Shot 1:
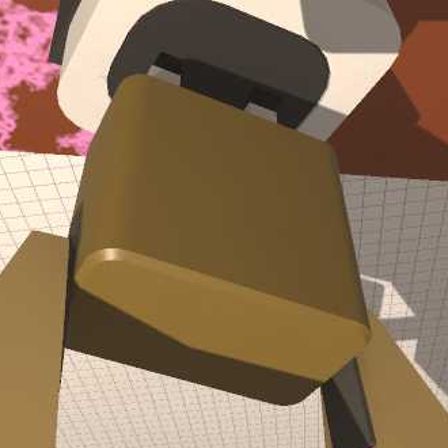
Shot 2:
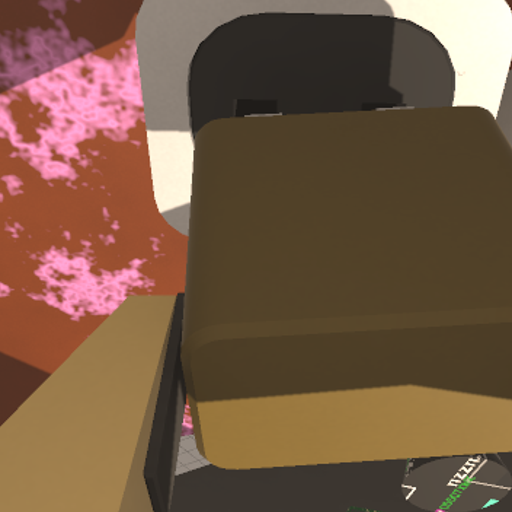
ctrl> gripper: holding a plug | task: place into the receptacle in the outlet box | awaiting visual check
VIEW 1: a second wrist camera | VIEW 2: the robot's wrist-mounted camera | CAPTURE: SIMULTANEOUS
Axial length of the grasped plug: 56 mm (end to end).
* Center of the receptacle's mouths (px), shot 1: (219, 84)
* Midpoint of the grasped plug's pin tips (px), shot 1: (211, 94)
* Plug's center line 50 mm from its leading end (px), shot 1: (208, 306)
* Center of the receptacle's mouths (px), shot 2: (318, 114)
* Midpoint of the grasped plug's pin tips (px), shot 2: (328, 119)
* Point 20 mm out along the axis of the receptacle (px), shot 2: (322, 184)
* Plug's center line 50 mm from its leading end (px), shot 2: (382, 358)
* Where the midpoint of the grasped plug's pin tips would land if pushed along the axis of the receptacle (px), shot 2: (328, 110)
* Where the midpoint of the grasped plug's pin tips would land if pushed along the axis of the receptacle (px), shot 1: (210, 85)
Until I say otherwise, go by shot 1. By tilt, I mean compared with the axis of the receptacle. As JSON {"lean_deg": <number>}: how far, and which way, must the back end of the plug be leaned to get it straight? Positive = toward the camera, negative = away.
{"lean_deg": -3}
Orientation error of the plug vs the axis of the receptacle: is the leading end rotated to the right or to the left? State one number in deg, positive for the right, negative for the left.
4
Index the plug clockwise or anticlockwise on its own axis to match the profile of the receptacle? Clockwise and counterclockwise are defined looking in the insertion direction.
Clockwise
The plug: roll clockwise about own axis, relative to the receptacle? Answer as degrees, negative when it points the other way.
-2
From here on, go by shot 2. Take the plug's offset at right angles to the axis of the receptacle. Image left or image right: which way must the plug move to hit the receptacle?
Image left
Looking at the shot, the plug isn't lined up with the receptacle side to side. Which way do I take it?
Left
